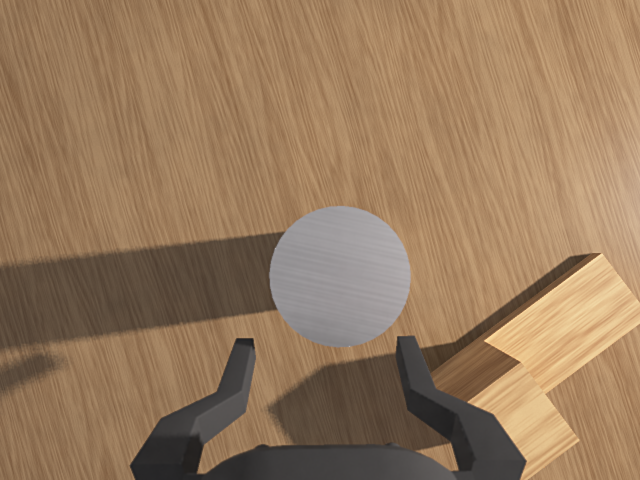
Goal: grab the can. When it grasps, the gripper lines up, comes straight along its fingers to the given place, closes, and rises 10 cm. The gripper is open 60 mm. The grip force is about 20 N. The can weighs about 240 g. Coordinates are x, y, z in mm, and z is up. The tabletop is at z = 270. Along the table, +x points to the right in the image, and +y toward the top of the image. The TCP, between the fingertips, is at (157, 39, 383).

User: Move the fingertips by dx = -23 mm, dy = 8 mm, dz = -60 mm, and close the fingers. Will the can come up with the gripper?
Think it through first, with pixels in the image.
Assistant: Open fingertips: (233, 308) and (338, 307)
Their height above the table: 54 mm
Way in: a finger hits the can at (340, 317).
Answer: No
